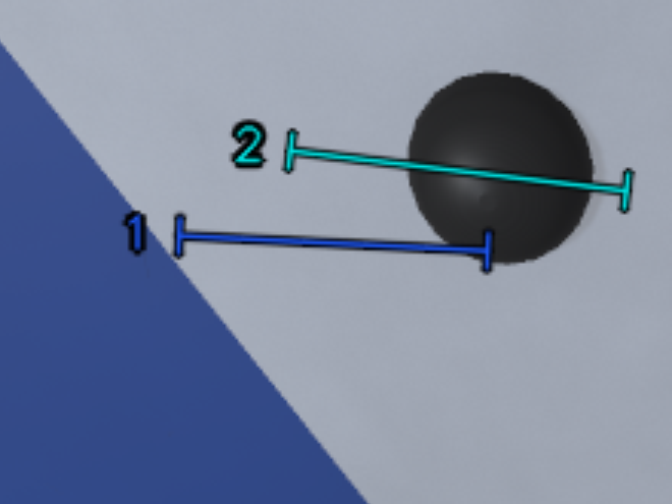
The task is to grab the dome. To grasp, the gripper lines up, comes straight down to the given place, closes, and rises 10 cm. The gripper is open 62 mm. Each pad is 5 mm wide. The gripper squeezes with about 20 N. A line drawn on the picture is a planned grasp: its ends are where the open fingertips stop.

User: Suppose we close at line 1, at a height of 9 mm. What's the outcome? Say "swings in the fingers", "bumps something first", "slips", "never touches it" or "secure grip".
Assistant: bumps something first
